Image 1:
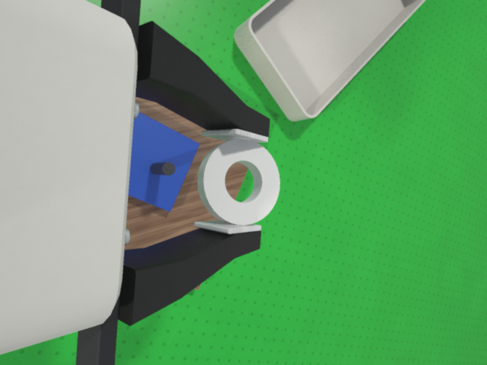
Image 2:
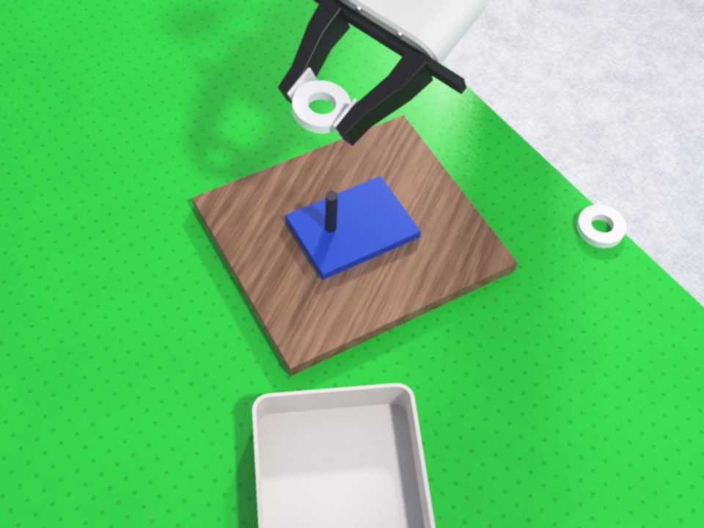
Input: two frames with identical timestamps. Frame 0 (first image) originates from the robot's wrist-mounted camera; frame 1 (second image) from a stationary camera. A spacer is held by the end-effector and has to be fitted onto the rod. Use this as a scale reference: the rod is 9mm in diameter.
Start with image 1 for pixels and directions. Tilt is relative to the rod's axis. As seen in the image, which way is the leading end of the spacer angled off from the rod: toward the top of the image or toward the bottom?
bottom
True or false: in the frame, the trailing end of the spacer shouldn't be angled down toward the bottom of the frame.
False
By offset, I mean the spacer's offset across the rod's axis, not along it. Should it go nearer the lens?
Yes
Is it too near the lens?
No
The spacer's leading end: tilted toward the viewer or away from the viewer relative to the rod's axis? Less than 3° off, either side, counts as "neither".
neither
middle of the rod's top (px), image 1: (168, 168)
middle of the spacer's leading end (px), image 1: (236, 182)
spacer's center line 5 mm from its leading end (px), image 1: (241, 181)
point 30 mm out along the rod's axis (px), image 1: (181, 168)
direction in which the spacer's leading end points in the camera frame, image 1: [-0.48, 0.04, 0.88]
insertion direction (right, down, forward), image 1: [-0.47, -0.05, 0.88]
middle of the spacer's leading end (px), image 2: (320, 110)
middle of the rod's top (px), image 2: (331, 195)
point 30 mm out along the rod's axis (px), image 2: (332, 169)
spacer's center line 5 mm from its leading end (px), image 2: (321, 105)
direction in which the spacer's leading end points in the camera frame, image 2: [-0.10, 0.50, 0.86]
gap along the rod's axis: 90.5 mm
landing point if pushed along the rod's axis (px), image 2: (319, 197)
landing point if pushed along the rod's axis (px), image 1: (178, 177)
